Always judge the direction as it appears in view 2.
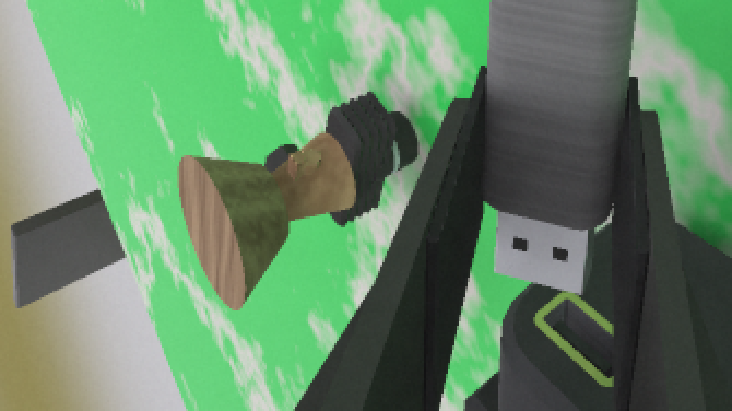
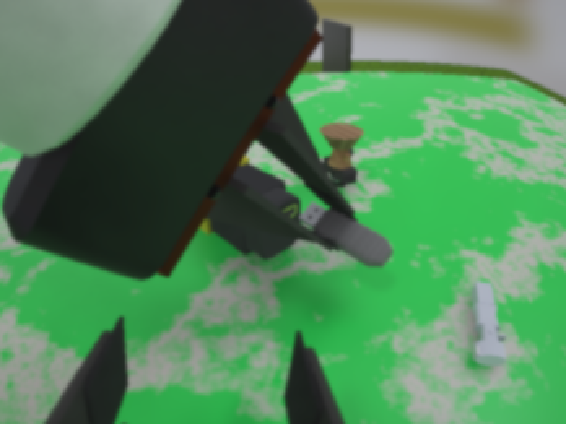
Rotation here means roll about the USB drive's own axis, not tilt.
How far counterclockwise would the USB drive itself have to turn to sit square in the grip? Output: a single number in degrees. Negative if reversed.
14
